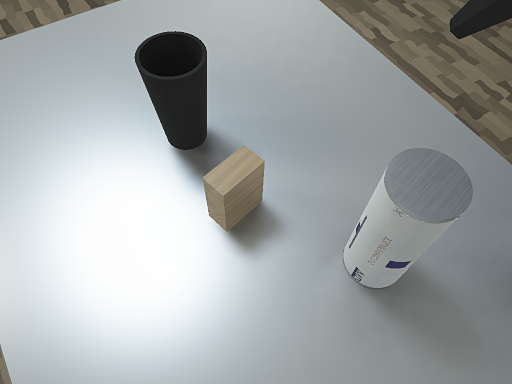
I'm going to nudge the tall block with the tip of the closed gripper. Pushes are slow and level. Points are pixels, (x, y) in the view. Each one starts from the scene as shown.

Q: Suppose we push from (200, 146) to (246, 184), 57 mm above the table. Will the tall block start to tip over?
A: Yes

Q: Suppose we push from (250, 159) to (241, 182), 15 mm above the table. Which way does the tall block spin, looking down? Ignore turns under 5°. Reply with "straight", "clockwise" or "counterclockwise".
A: straight
